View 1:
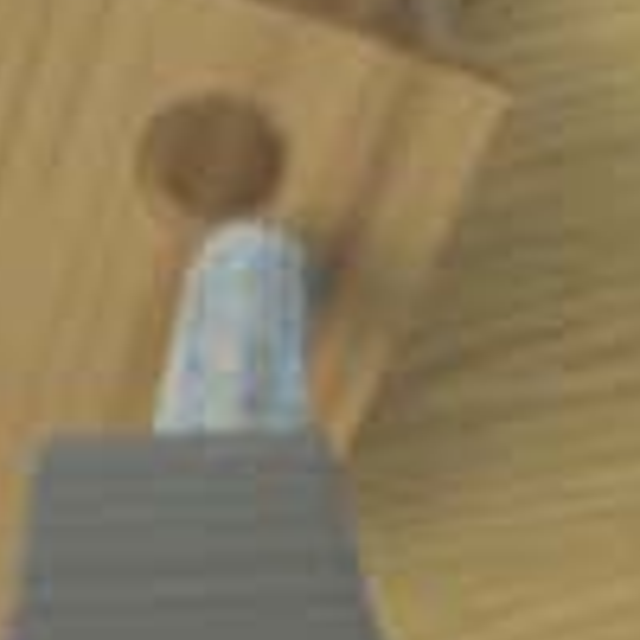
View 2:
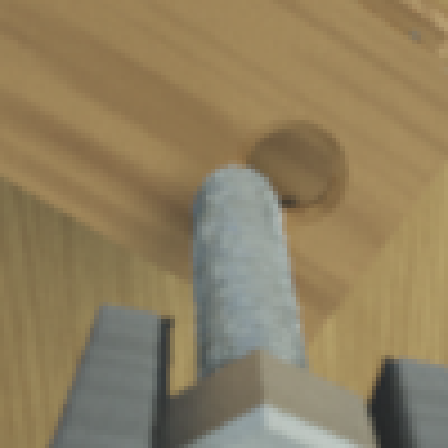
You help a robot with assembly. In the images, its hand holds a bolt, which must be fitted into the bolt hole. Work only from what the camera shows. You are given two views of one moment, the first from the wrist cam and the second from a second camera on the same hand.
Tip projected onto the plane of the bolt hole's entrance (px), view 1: [256, 237]
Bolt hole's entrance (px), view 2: [290, 174]
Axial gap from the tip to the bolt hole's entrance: 8.4 mm
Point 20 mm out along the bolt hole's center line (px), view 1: [201, 263]
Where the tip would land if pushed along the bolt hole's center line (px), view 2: [235, 185]
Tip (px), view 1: [251, 276]
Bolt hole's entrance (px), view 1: [219, 171]
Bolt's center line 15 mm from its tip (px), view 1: [240, 347]
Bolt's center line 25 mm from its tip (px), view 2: [241, 275]
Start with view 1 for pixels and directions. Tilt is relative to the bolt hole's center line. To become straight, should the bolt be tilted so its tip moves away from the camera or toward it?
It should be tilted so its tip moves toward the camera.
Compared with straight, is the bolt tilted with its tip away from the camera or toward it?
It's tilted with its tip away from the camera.
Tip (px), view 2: [234, 204]
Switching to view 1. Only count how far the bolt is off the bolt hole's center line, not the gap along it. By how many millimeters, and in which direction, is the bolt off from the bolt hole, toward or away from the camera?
6.7 mm away from the camera
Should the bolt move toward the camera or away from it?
toward
